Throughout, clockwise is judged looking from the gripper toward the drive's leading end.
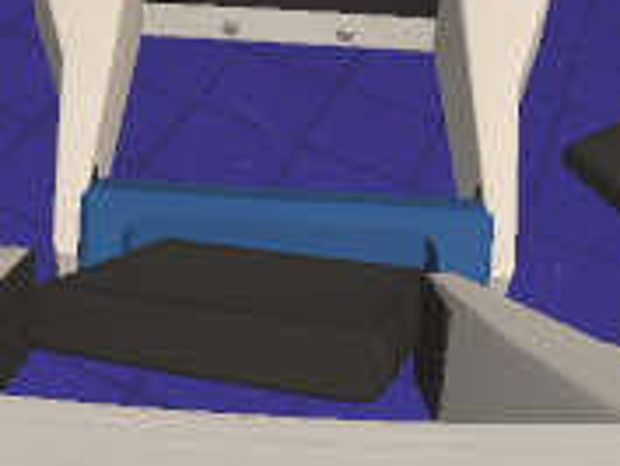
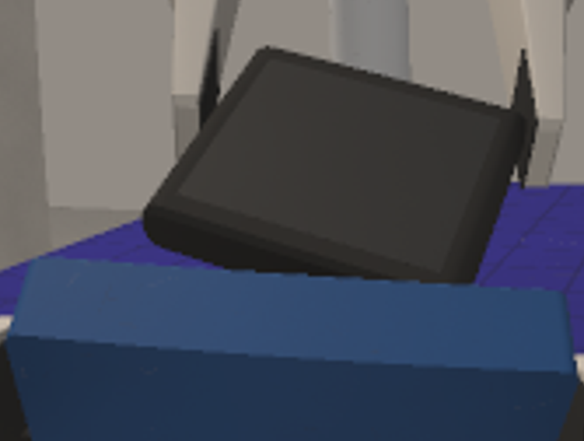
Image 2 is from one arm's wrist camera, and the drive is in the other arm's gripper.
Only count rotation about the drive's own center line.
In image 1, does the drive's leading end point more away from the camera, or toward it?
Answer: Away
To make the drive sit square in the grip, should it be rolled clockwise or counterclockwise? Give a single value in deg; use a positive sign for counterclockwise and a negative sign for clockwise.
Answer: 0
